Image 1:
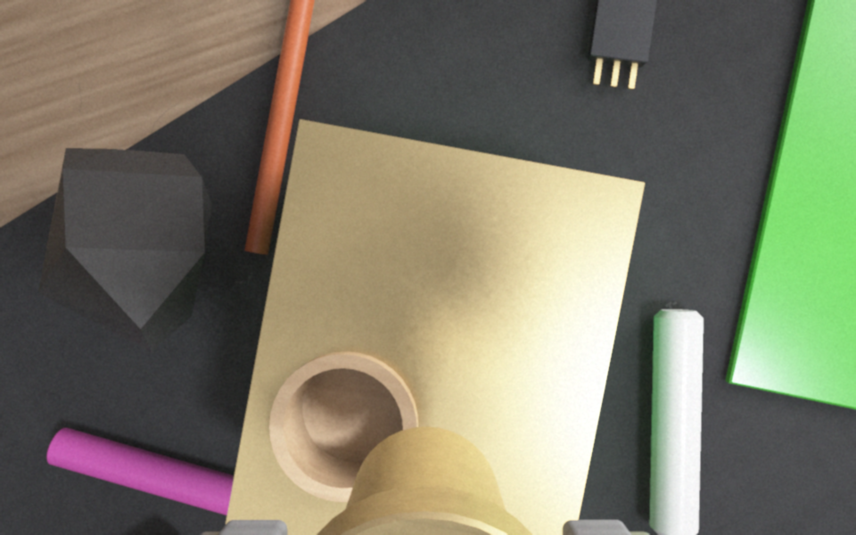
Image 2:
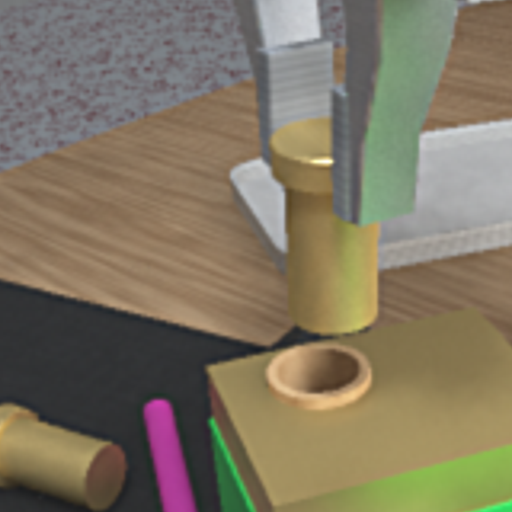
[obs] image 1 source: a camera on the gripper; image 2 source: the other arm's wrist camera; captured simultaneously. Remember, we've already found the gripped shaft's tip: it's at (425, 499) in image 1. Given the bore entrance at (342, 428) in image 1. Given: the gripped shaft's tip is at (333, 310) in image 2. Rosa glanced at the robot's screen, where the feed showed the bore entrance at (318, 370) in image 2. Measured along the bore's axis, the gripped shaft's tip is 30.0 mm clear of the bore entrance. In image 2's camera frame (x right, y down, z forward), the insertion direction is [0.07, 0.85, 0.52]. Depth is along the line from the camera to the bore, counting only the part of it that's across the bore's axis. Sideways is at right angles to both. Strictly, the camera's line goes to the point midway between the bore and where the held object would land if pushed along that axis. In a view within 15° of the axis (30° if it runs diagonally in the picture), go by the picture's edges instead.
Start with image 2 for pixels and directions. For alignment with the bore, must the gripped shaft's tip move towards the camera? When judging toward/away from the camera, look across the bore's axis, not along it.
No
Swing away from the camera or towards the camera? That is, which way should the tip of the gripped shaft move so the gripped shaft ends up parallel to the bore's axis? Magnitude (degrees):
Towards, 2°
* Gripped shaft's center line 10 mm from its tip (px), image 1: (425, 521)
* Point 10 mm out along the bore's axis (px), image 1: (334, 441)
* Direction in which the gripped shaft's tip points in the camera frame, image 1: [0.00, 0.00, 1.00]
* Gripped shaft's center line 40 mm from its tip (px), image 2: (331, 173)
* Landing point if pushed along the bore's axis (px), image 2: (338, 403)
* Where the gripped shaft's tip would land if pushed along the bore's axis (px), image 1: (432, 448)
